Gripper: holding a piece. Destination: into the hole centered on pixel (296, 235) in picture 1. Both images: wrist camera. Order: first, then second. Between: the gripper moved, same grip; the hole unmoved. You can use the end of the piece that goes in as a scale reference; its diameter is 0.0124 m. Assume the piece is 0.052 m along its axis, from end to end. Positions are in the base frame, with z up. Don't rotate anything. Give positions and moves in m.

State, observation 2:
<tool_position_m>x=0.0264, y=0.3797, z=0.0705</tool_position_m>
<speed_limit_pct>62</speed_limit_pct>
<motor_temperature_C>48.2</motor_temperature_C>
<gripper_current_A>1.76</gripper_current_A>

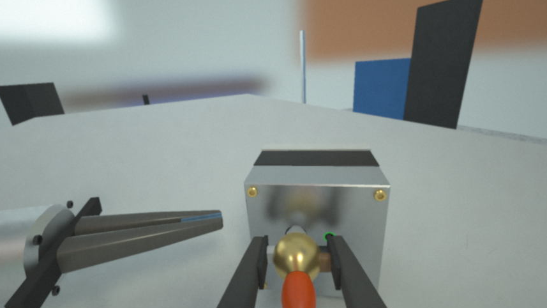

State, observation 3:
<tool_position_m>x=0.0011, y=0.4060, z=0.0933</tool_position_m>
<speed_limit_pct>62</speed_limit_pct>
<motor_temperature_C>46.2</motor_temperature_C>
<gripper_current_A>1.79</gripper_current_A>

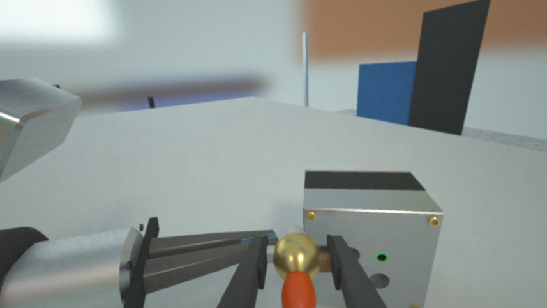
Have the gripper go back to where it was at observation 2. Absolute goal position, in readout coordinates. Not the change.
x=0.0264, y=0.3797, z=0.0705
